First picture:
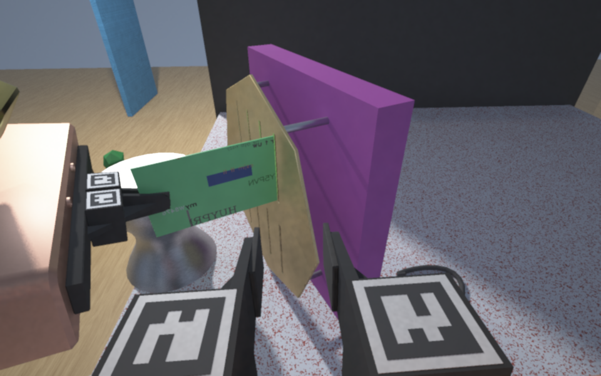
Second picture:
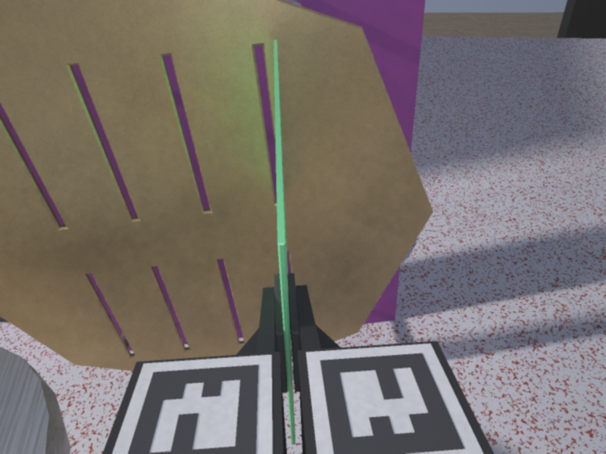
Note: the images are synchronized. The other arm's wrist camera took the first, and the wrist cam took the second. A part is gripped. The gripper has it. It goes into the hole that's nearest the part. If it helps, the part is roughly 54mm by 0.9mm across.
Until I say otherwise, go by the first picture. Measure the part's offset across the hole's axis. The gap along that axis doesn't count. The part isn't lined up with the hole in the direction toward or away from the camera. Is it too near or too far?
Too near
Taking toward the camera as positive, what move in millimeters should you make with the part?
-4.4 mm
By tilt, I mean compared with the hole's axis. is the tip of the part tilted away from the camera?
no
